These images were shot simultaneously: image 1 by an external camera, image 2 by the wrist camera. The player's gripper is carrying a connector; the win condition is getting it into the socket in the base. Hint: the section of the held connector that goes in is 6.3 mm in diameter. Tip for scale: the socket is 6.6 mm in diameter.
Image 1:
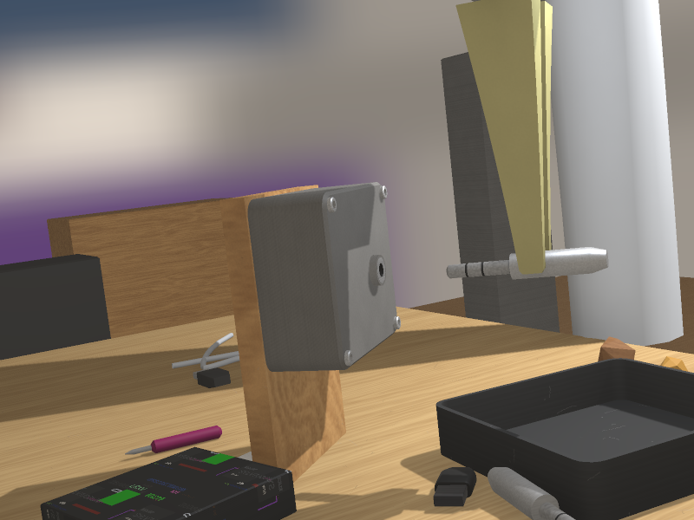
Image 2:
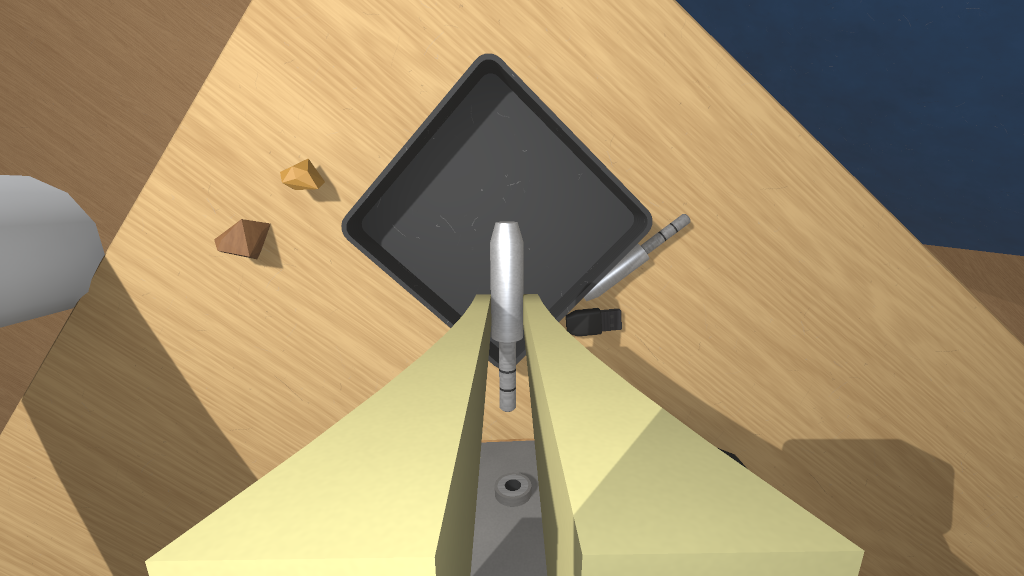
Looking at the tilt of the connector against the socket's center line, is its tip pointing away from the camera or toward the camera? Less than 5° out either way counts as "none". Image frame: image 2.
none

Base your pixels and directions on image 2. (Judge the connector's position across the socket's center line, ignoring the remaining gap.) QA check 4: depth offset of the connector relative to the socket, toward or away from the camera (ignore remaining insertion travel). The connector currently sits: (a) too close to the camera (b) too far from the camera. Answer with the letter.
b

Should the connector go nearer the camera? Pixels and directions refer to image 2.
Yes

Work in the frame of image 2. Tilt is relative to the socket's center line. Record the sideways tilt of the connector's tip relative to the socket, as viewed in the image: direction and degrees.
Left, 2°
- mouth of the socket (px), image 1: (381, 270)
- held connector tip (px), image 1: (447, 271)
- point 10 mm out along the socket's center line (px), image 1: (401, 268)
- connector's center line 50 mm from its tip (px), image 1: (556, 262)
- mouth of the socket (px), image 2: (512, 485)
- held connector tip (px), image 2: (507, 409)
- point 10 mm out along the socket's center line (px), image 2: (512, 463)
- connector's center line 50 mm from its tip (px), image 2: (507, 283)
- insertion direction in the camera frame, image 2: [0.03, 0.97, 0.23]
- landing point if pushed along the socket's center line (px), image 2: (510, 480)
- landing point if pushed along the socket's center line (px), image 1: (382, 275)
